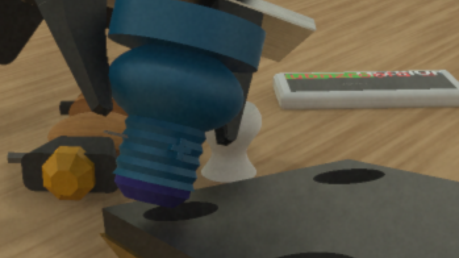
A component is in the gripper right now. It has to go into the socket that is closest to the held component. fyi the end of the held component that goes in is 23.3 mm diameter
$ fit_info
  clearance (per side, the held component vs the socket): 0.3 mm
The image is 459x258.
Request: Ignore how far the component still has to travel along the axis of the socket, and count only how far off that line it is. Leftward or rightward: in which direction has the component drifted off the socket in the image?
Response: Leftward

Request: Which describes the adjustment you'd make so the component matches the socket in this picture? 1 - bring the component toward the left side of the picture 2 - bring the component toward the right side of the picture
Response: 2

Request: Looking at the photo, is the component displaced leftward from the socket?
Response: Yes

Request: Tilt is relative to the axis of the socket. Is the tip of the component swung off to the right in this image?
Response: No.

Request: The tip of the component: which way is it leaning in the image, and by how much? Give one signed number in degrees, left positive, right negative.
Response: 19°

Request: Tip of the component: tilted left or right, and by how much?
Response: Left by 19°

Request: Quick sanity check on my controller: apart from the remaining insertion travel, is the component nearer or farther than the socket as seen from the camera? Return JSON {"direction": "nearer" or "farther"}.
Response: {"direction": "nearer"}

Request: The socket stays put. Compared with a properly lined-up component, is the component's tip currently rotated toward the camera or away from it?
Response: The tip is rotated 10° toward the camera.

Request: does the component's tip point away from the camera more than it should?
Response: no

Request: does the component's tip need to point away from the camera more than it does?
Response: yes
